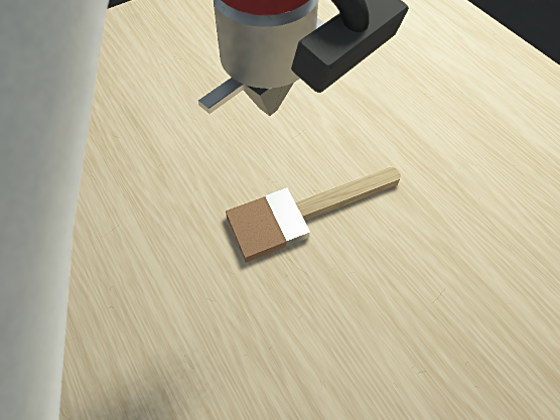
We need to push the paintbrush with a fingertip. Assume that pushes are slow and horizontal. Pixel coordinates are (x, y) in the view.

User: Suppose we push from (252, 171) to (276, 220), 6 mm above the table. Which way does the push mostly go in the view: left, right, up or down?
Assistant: down

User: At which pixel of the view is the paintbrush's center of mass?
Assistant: (298, 212)

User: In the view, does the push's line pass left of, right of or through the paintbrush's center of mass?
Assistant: Left of it

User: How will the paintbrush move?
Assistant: It slides, and turns counterclockwise by about 15° (seen from above).
